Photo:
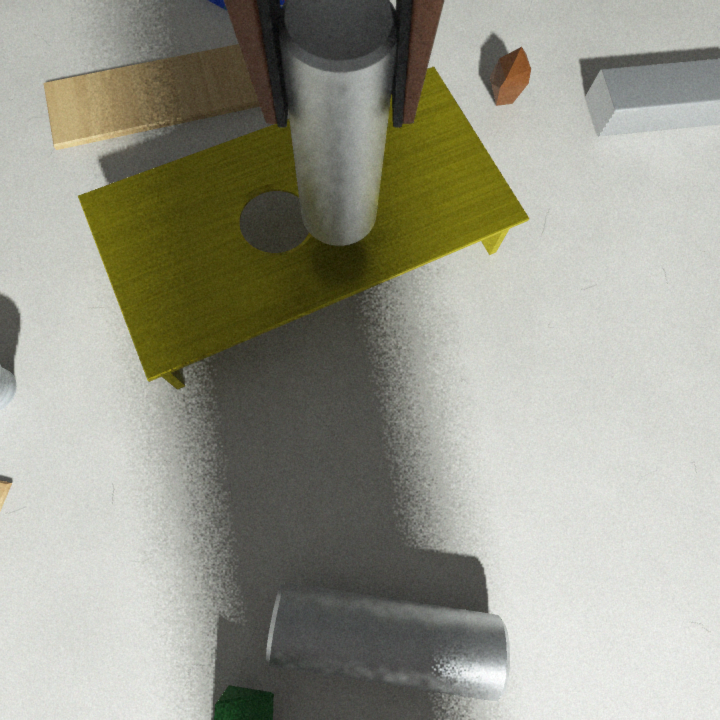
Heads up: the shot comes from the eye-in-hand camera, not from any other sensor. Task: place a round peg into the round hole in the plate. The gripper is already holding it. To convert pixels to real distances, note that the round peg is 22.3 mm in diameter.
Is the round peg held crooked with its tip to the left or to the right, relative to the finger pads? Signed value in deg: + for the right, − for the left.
-2
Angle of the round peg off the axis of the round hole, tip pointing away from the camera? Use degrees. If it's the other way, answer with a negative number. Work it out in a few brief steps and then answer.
Tip at (339, 214)
50 mm back along its center line: (338, 85)
If it were straight, that would be at (338, 84)
The difference has a component of 1.1 px nearer to the camera
At about 3.9 px/mm, that's 1.1 / 3.9 = 0.3 mm
Its tail end leans asin(0.3 / 50) = 0° that way
=> 0
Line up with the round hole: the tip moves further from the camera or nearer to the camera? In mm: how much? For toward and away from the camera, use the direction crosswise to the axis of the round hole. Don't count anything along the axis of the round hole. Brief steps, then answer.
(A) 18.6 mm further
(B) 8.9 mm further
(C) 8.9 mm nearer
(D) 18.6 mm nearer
Tip at (339, 214), round hole at (275, 218)
Gap along the axis ≈ 13.8 mm
Pushed straight in, it lands at (339, 237)
Its miss has a component of 24.6 px nearer to the camera
Scale that way ≈ 2.75 px/mm
Offset = 24.6 / 2.75 = 8.9 mm
=> B
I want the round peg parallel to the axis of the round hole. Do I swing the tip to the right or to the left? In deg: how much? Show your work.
Tip at (339, 214)
50 mm back along its center line: (338, 85)
If it were straight, that would be at (338, 84)
The difference has a component of 0.7 px to the right
At about 4.75 px/mm, that's 0.7 / 4.75 = 0.1 mm
Its tail end leans asin(0.1 / 50) = 0° that way
=> 0 degrees
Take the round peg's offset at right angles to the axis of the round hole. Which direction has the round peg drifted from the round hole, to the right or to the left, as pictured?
It has drifted to the right.
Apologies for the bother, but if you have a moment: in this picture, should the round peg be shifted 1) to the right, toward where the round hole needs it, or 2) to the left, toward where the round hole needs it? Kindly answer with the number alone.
2
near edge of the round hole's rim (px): (278, 251)
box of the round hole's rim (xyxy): [238, 187, 311, 251]
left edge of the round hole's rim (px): (238, 222)
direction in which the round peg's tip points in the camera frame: [-0.04, 0.28, 0.96]
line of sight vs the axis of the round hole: 32 degrees
